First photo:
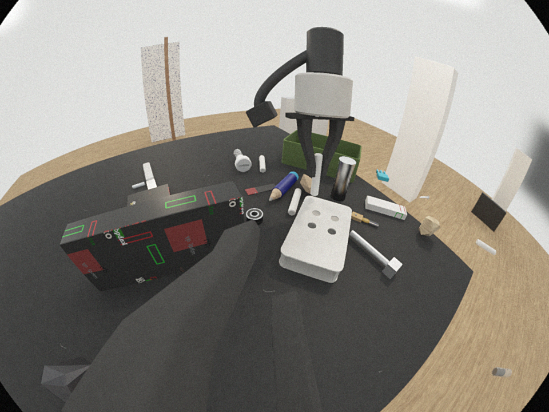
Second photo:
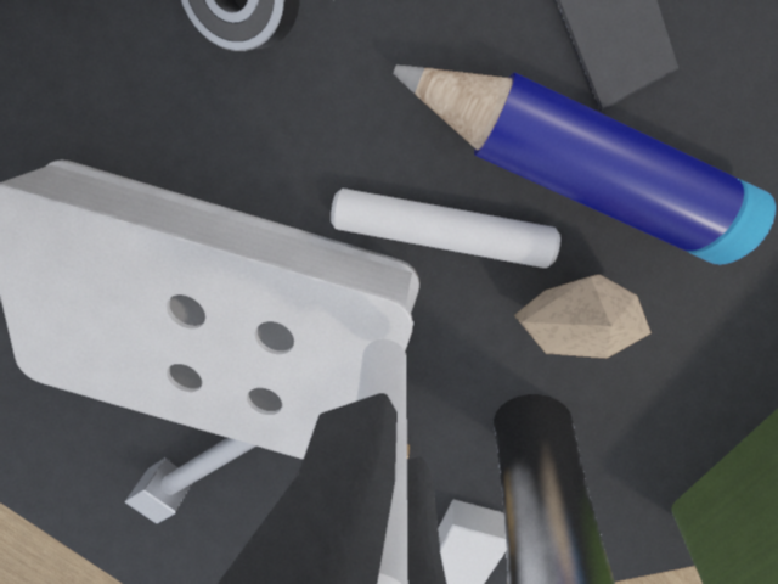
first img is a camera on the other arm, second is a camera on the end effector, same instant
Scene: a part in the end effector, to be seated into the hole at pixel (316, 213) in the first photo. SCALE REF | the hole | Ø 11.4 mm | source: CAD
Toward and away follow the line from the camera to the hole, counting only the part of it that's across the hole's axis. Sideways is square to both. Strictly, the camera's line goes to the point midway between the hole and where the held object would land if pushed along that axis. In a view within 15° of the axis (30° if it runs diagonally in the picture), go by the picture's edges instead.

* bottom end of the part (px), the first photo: (314, 194)
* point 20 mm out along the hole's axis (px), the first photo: (319, 200)
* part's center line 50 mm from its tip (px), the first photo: (317, 161)
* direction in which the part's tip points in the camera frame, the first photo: [-0.01, 0.85, 0.52]
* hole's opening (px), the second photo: (274, 338)
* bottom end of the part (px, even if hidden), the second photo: (384, 354)
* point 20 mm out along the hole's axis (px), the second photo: (245, 387)
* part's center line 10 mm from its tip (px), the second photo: (382, 379)
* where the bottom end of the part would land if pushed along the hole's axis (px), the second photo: (388, 337)
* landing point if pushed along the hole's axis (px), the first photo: (313, 198)
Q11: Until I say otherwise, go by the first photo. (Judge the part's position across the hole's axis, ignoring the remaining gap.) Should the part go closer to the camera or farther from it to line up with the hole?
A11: Closer
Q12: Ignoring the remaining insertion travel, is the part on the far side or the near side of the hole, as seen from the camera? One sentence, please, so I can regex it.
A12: It is on the far side.
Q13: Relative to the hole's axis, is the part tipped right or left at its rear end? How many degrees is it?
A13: left, 5°
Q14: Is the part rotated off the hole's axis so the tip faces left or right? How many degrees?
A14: right, 5°
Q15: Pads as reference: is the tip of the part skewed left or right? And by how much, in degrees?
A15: 0°
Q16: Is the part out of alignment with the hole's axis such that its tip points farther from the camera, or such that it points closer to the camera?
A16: closer
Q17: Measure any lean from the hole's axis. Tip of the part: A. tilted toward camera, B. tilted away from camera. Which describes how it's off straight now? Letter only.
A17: A
